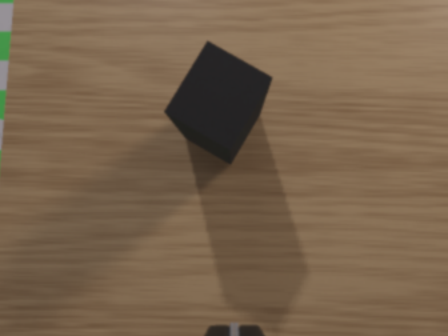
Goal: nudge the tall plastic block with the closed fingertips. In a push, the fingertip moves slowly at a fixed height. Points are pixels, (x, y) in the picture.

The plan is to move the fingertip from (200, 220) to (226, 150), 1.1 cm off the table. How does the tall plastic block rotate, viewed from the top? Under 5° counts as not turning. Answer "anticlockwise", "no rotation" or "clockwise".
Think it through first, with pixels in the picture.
In the picture, it goes mostly up.
The center of mass is at (221, 113). Projected to the push's height, it's at (222, 123).
The push's line passes right of the center of mass.
Pushing up, right of the center of mass, turns it counterclockwise.
Answer: anticlockwise
